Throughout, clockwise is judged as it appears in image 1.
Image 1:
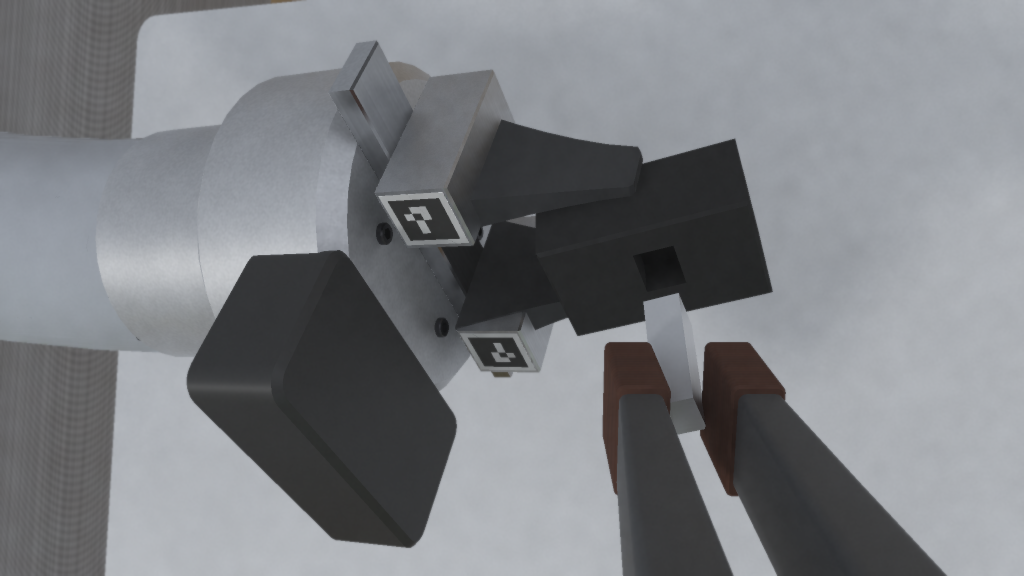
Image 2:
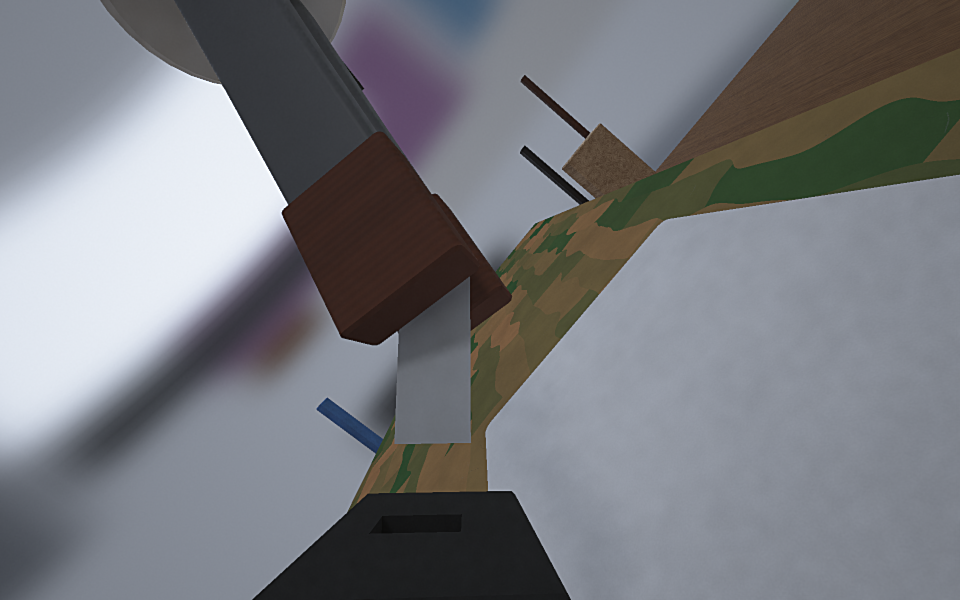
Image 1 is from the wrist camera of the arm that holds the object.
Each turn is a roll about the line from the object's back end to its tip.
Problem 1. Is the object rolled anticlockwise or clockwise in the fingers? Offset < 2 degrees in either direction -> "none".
Anticlockwise
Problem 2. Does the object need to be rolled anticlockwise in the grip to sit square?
No
